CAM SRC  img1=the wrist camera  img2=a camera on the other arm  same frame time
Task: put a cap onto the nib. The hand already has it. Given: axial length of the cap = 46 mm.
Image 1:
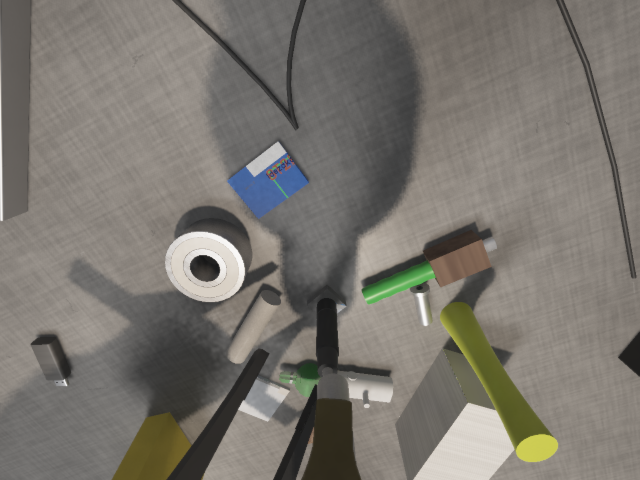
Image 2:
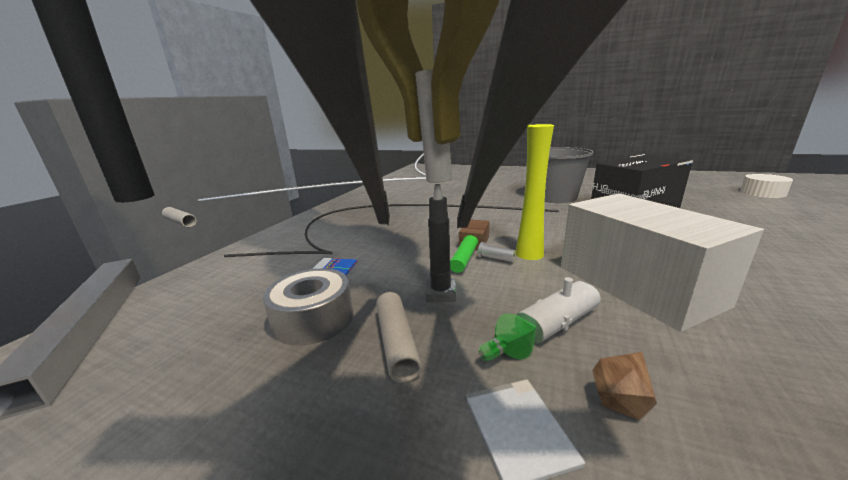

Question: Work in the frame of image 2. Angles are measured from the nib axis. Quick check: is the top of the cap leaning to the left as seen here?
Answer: Yes.
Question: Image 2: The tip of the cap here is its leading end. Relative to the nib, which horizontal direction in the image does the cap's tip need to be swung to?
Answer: Left
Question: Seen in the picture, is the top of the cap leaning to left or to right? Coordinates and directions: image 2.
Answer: left
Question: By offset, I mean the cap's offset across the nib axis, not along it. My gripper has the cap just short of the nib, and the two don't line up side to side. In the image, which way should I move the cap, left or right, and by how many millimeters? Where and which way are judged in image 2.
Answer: Left, 0.9 mm
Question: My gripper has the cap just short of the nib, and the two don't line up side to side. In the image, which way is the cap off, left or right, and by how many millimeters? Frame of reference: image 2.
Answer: Right, 0.9 mm
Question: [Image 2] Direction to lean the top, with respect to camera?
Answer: Toward the camera.
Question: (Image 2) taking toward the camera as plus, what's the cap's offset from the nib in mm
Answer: -1.9 mm
